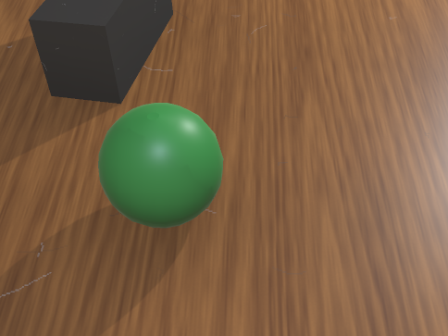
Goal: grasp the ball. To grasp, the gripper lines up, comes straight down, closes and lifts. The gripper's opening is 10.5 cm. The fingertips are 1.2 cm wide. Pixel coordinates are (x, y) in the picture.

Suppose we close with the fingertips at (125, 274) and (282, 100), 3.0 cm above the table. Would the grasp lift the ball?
No.
